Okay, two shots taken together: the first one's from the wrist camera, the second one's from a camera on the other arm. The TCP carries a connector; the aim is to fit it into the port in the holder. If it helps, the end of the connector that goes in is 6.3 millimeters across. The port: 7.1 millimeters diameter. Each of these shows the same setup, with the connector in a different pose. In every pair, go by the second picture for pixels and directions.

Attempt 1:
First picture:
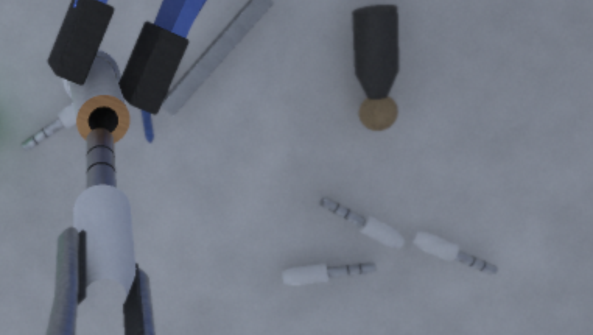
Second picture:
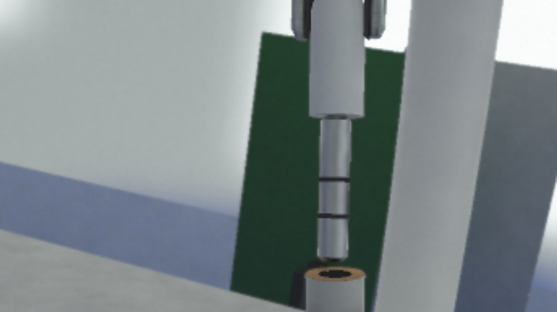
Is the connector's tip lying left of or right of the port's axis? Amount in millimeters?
left, 0.6 mm
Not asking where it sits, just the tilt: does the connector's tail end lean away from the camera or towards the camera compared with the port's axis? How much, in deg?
away, 7°
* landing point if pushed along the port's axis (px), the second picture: (332,269)
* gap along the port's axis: 2.0 mm

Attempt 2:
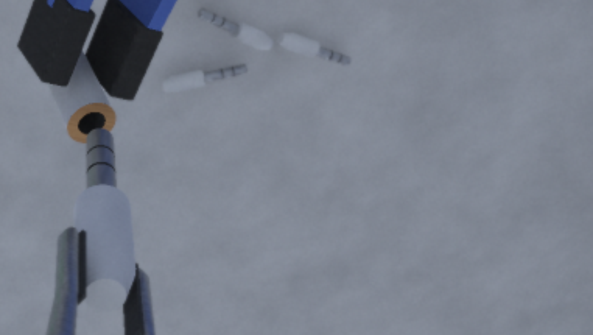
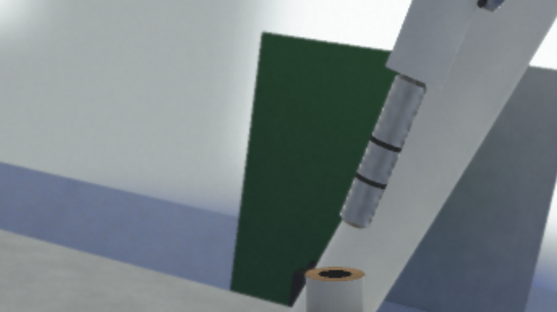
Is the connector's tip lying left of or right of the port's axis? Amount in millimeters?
right, 3.6 mm
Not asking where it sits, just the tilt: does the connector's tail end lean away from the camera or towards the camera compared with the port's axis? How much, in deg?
towards, 5°
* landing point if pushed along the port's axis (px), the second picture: (352,278)
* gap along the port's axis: 11.2 mm

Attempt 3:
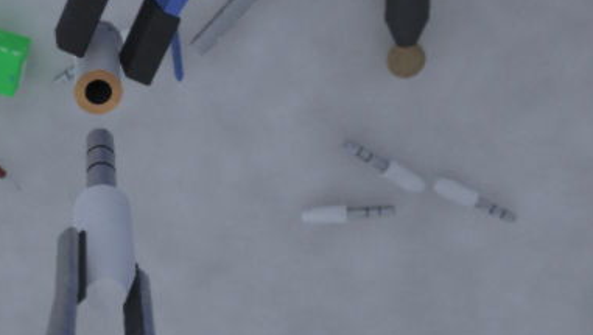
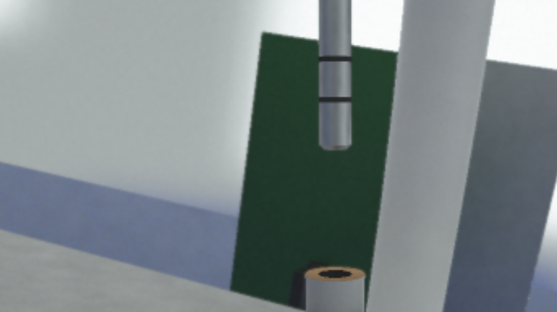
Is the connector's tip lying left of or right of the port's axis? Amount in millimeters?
0.0 mm
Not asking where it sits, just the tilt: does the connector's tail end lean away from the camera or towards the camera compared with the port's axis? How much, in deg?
0°
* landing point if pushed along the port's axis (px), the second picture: (335,274)
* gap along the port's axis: 25.5 mm

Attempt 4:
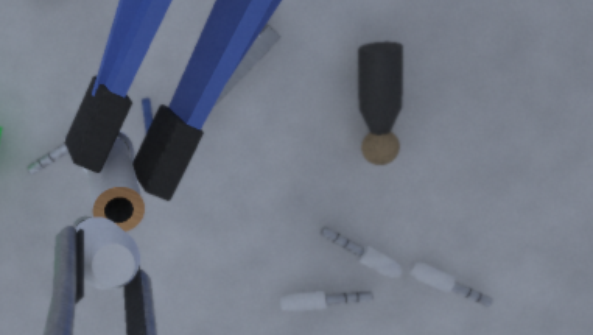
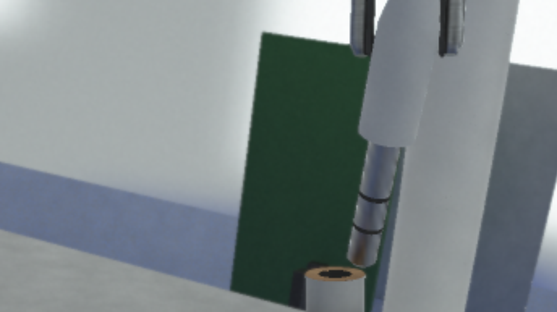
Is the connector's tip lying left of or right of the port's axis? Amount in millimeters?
right, 5.4 mm
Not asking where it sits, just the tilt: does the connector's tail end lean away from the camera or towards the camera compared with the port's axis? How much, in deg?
towards, 21°
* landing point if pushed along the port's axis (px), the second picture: (360,266)
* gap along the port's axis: 1.0 mm
